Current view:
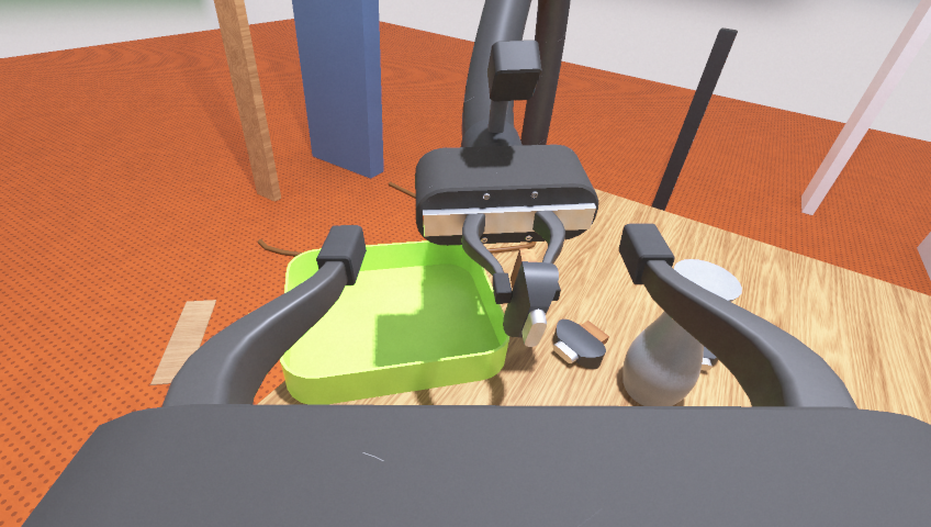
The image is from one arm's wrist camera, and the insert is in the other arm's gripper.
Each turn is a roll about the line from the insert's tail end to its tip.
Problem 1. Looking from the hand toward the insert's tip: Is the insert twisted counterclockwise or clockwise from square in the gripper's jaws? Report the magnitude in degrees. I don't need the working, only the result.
counterclockwise, 7.2 degrees
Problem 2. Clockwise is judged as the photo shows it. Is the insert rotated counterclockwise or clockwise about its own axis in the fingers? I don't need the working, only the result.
clockwise
